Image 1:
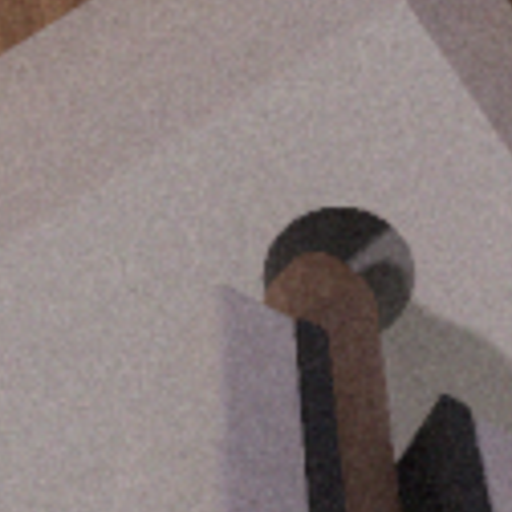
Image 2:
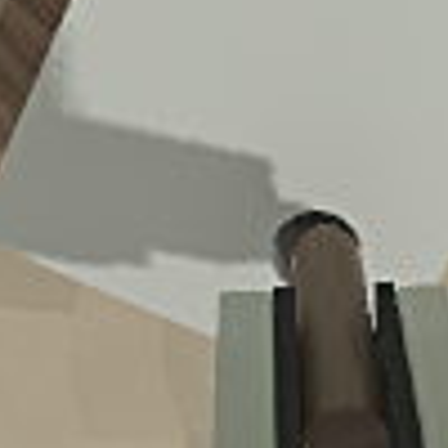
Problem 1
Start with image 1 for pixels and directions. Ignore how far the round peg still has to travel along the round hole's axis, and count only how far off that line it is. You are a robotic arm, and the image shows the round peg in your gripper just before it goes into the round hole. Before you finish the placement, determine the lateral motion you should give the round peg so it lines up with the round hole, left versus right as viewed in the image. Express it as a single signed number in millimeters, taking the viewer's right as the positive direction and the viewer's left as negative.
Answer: +1.6 mm

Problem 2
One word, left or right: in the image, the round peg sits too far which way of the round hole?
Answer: left

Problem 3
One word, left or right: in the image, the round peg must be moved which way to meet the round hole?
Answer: right
